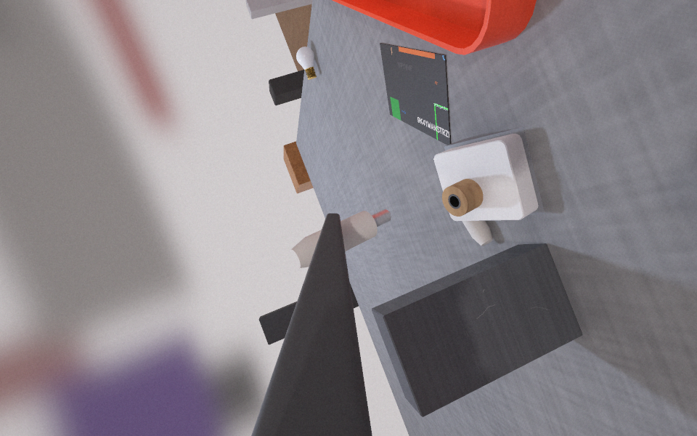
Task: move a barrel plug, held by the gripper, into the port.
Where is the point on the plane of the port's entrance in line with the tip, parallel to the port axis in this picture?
(457, 181)
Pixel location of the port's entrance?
(454, 201)
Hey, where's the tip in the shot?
(388, 214)
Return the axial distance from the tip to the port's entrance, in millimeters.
44.4
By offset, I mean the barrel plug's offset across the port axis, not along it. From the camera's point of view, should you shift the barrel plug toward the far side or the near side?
The far side
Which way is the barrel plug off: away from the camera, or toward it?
toward
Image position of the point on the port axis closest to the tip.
(387, 235)
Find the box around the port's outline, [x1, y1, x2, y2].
[449, 196, 459, 207]
